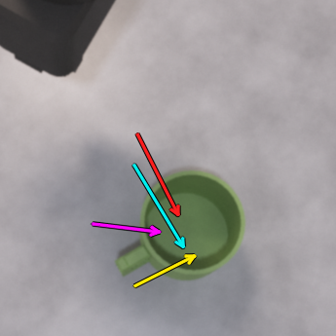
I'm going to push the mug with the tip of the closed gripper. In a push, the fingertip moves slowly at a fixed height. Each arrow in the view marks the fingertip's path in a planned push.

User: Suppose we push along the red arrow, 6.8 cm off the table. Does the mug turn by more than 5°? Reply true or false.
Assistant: false
